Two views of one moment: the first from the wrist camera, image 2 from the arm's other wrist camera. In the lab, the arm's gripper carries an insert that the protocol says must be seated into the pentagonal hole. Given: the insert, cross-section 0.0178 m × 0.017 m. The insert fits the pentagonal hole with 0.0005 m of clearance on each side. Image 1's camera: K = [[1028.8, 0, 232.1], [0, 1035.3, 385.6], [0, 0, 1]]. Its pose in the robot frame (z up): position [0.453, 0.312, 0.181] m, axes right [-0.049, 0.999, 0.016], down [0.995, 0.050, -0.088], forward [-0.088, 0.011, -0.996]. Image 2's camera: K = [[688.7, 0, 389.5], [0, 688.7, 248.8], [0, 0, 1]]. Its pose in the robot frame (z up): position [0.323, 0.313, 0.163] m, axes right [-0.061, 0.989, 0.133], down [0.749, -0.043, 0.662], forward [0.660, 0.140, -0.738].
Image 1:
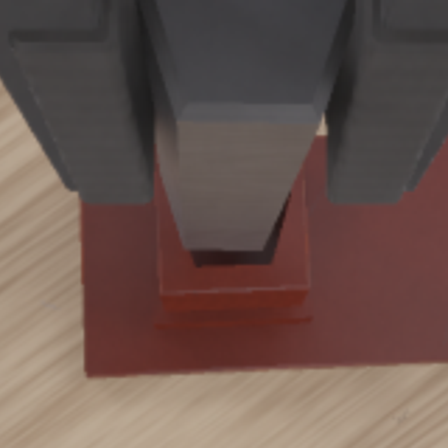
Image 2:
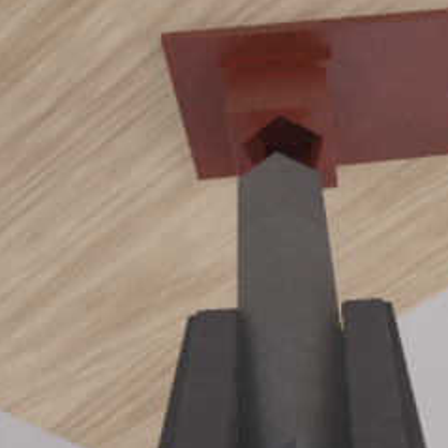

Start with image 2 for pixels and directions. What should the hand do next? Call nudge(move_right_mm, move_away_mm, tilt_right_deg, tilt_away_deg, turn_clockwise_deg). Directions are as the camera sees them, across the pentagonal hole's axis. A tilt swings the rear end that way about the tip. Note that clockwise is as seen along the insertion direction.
nudge(1.3, -0.6, -2, -4, -3)
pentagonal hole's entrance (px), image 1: [231, 213]
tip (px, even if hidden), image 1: [223, 197]
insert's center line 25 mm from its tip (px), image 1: [229, 155]
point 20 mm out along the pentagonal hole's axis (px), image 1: [233, 175]
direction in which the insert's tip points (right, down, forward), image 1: [-0.04, 0.01, 1.00]
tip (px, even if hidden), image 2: [279, 182]
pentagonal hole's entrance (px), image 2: [284, 152]
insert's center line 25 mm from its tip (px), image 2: [285, 265]
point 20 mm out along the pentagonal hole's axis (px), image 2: [286, 205]
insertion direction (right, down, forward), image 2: [-0.13, -0.66, 0.74]
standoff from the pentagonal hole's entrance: 11.0 mm
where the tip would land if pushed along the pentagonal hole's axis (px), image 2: [279, 154]
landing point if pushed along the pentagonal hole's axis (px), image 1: [222, 217]
